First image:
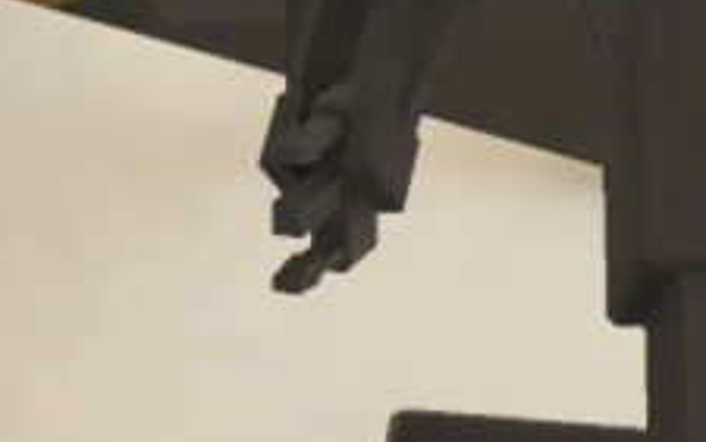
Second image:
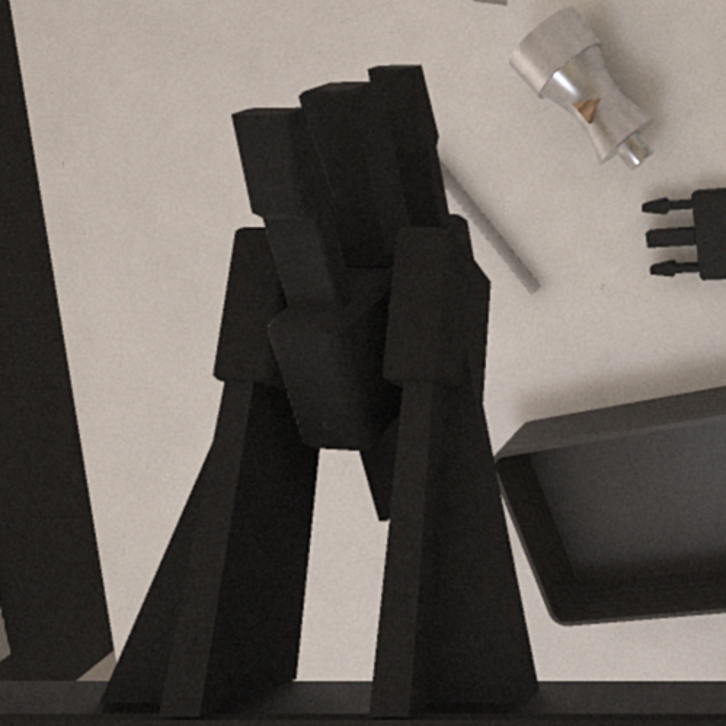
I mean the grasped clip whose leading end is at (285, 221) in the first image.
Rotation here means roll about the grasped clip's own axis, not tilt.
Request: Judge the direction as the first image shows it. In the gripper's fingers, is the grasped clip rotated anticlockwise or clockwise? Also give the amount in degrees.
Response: 9° clockwise
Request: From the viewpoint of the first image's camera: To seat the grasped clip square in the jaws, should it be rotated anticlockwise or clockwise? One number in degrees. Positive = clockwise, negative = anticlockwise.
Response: -9
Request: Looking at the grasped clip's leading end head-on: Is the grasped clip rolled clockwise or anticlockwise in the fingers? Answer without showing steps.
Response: Clockwise
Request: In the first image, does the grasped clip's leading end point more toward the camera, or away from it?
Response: Toward
